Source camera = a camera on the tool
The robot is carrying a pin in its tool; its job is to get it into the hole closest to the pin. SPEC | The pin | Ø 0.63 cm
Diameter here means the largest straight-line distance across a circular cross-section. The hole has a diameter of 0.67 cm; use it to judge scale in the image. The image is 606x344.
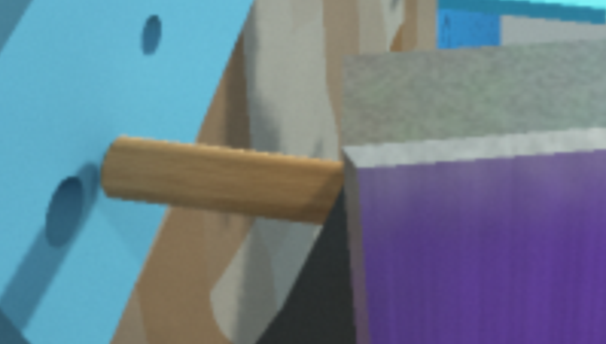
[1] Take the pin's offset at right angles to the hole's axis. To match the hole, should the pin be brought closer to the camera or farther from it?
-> Closer

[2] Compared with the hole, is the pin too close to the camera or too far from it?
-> Too far

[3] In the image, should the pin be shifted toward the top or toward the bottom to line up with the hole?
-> Toward the bottom

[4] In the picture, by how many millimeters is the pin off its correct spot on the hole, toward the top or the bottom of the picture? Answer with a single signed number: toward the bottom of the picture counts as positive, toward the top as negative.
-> -4.8 mm

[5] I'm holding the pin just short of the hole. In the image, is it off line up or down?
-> up
